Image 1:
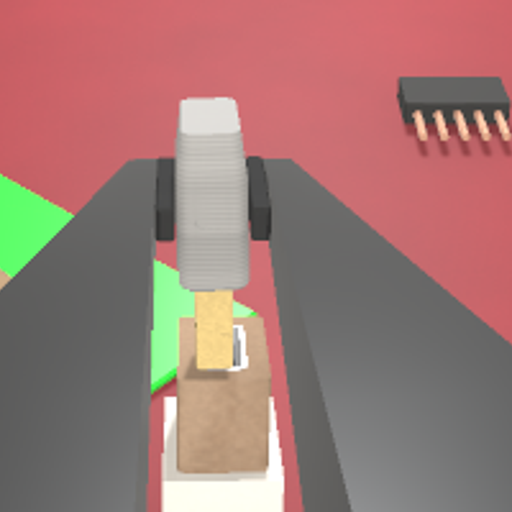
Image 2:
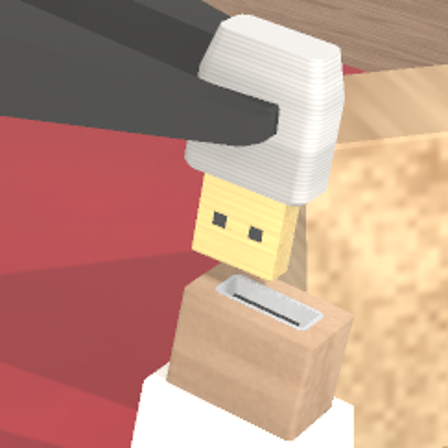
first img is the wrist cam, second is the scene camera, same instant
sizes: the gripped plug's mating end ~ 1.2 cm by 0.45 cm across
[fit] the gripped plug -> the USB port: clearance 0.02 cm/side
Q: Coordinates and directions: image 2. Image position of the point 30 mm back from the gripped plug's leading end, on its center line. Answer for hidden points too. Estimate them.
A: x=278, y=45
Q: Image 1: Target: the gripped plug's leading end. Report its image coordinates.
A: x=213, y=347
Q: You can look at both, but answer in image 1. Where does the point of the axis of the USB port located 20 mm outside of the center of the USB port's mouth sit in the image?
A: x=224, y=206
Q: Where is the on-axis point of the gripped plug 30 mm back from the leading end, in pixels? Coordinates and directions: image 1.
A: x=209, y=124
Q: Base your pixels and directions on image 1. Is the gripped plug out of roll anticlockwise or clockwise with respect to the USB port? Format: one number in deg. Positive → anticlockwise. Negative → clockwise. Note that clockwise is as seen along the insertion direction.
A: +1
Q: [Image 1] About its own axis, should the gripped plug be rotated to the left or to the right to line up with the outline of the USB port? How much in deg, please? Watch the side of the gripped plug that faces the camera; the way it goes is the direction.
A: Left, 1 degree
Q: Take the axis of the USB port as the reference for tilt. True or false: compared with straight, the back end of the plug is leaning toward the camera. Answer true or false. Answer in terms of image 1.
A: true
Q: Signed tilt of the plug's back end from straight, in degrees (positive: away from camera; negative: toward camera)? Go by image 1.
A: -2°
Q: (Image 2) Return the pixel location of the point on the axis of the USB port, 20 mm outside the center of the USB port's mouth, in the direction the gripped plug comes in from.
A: x=300, y=164
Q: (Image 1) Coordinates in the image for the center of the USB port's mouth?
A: x=222, y=346
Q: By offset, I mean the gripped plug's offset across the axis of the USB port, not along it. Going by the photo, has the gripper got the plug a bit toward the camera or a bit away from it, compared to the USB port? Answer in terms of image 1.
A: A bit toward the camera, 6 mm.
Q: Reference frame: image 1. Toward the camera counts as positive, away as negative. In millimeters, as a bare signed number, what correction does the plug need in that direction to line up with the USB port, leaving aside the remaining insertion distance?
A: -6
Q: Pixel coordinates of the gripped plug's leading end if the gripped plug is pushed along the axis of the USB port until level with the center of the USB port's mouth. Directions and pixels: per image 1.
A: x=213, y=366
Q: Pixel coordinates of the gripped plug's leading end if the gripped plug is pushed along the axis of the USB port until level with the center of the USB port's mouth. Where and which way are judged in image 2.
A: x=234, y=280
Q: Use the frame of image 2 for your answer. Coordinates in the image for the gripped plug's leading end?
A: x=239, y=260
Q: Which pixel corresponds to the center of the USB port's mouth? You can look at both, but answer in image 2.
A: x=269, y=302
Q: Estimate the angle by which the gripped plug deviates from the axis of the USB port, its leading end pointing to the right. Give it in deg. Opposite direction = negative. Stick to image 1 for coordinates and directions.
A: +1
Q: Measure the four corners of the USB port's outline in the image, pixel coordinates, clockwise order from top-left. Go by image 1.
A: x=203, y=327, x=238, y=326, x=242, y=367, x=204, y=367
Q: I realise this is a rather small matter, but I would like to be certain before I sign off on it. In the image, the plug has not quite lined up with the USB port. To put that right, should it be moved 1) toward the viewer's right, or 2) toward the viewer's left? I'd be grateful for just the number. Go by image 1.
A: 1
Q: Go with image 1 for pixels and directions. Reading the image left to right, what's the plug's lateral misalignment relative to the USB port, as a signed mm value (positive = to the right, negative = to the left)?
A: -1 mm
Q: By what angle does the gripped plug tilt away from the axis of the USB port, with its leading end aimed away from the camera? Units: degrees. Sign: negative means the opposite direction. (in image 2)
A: -2
